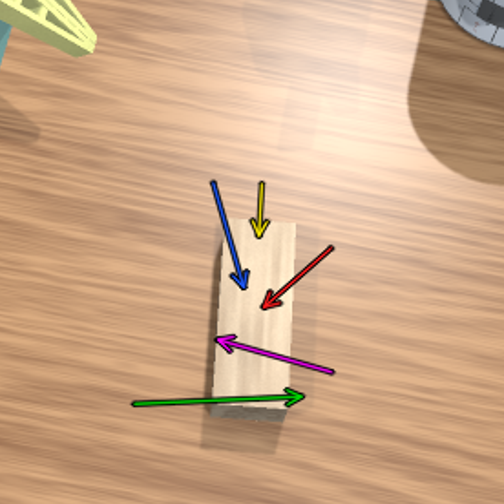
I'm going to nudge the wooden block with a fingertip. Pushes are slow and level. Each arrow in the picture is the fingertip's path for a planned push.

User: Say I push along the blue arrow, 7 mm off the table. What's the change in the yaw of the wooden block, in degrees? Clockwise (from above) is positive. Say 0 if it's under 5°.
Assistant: 0
